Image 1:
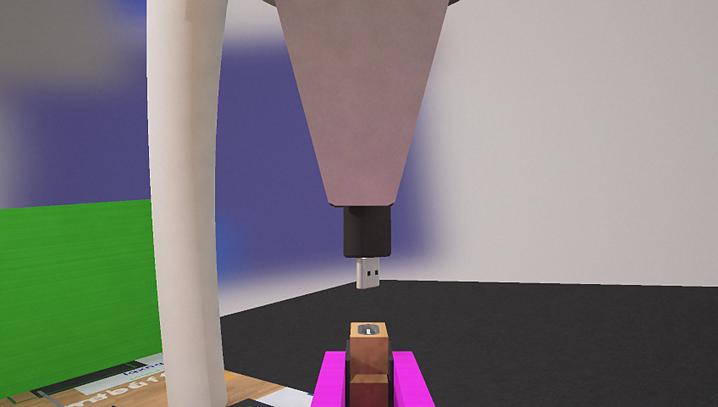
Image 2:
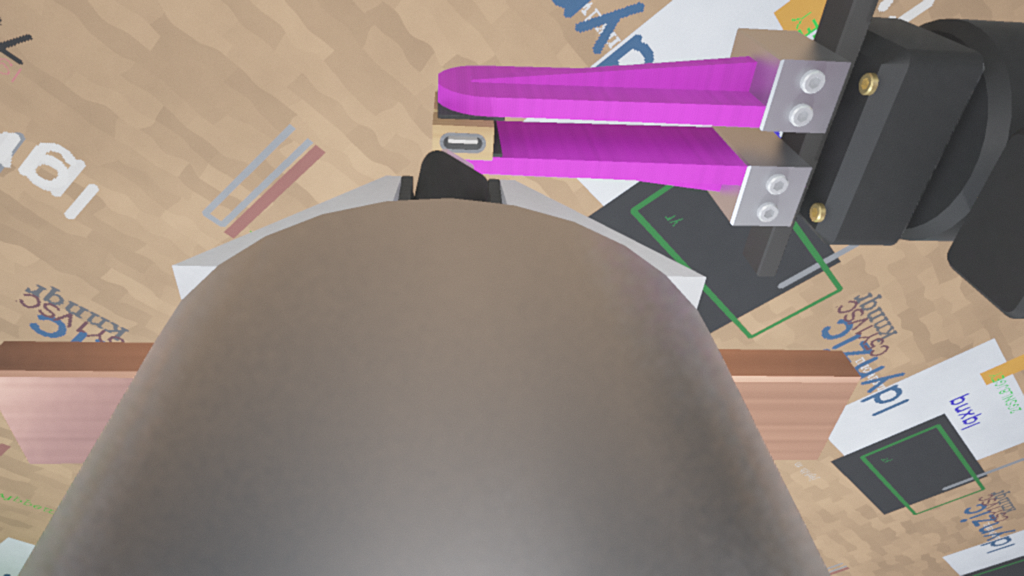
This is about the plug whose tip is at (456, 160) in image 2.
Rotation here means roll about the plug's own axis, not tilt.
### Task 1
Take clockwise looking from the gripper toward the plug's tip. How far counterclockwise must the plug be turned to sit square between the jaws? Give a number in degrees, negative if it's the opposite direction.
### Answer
30
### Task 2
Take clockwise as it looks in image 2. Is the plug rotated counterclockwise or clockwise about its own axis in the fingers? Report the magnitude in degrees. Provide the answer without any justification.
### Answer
clockwise, 30 deg
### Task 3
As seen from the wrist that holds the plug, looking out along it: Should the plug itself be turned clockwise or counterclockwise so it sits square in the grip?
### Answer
counterclockwise
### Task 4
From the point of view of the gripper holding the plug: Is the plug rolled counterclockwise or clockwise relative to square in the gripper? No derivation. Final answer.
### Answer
clockwise
